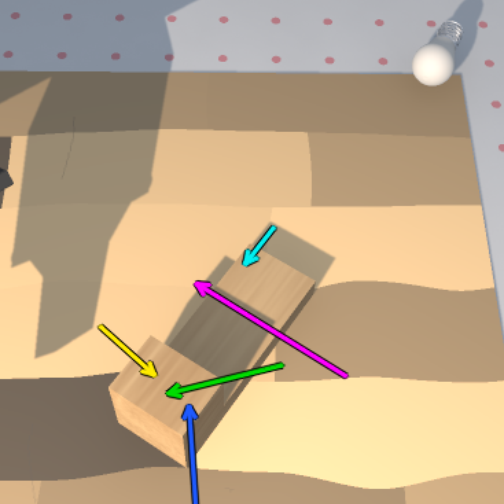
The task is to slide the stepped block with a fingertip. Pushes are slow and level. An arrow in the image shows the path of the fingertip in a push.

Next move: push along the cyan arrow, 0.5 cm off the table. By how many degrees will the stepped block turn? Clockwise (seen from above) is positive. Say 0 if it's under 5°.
0
